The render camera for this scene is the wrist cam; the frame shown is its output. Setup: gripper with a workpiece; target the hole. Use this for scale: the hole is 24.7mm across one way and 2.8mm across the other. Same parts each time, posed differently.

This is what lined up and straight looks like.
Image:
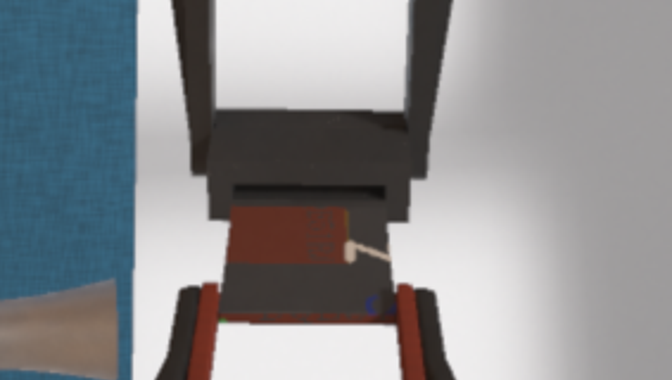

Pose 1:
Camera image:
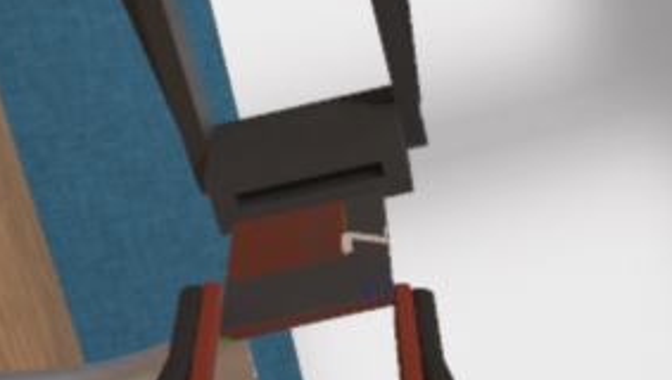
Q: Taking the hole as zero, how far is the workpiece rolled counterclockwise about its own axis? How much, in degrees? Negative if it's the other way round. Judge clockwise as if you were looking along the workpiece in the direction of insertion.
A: 0
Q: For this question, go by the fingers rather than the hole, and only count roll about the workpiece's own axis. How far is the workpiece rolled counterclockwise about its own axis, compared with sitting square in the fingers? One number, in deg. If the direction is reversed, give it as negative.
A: +15
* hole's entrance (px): [309, 185]
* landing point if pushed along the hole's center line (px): [309, 185]

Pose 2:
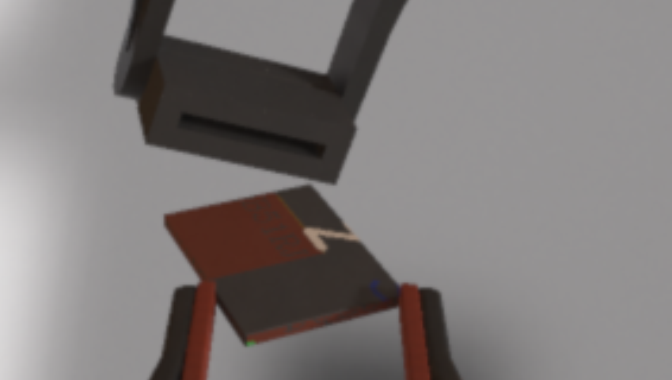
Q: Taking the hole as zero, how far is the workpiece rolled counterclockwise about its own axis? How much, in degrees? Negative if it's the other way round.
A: +18
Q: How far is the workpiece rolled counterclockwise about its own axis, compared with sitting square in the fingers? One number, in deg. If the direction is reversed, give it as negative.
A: -1
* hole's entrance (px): [253, 136]
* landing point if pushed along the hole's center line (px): [226, 167]

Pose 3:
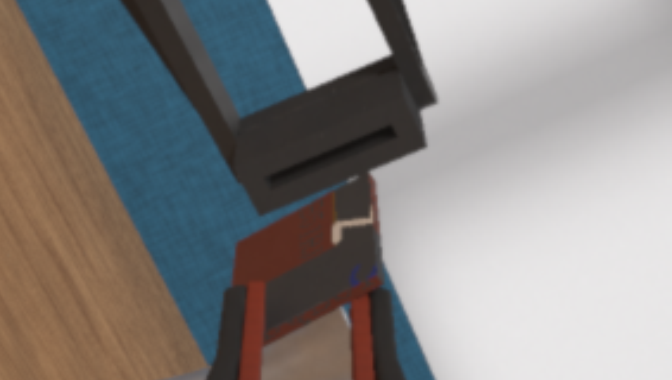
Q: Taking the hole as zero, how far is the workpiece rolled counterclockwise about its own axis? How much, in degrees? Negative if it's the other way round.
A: +6
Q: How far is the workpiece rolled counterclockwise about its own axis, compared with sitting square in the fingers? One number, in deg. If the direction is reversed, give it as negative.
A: +32
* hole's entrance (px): [330, 157]
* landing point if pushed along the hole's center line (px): [306, 137]

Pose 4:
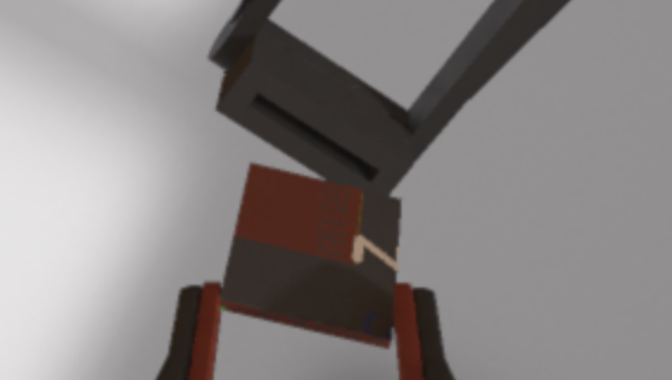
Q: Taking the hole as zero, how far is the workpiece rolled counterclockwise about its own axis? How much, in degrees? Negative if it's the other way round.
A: +21
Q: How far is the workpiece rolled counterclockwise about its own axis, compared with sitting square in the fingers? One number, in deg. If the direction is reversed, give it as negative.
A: -12
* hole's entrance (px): [315, 138]
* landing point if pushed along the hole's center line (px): [327, 134]

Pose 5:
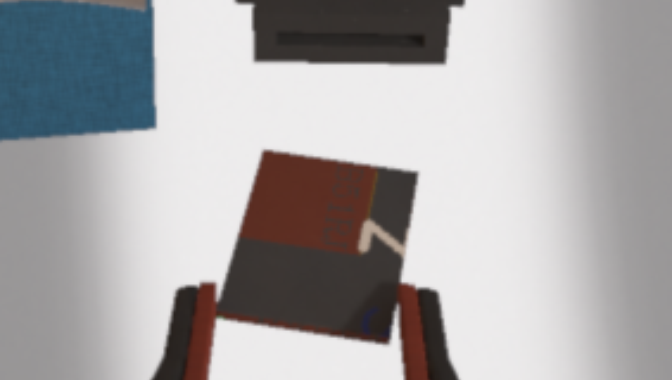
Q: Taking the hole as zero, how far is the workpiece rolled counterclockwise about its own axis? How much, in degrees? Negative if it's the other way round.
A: -1
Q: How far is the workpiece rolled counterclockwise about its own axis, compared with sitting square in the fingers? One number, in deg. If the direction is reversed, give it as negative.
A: -1
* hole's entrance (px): [350, 39]
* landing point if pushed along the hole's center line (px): [339, 46]

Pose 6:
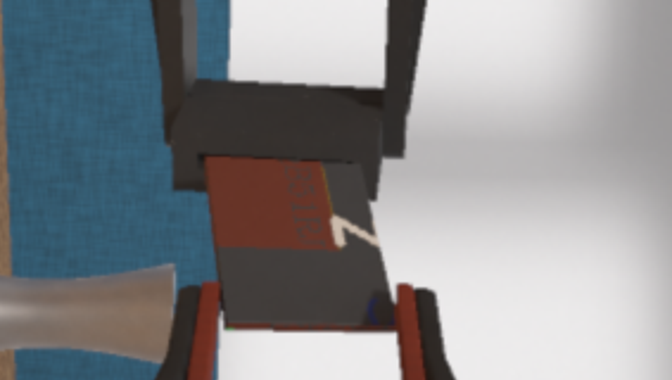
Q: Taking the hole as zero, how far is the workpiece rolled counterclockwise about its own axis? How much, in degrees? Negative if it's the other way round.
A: -11
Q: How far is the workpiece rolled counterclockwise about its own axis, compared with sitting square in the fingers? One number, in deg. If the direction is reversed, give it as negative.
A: -11
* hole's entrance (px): [274, 165]
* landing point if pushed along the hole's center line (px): [287, 147]

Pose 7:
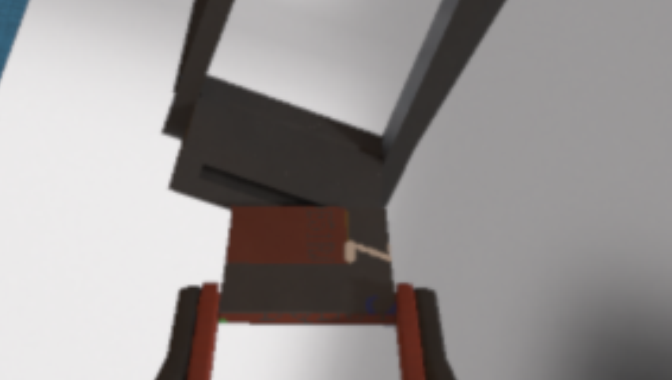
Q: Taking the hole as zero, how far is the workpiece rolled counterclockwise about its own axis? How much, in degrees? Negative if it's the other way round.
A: +20
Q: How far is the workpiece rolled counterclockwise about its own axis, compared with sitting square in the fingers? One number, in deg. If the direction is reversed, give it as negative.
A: 0
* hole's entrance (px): [274, 195]
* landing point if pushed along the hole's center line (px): [311, 193]
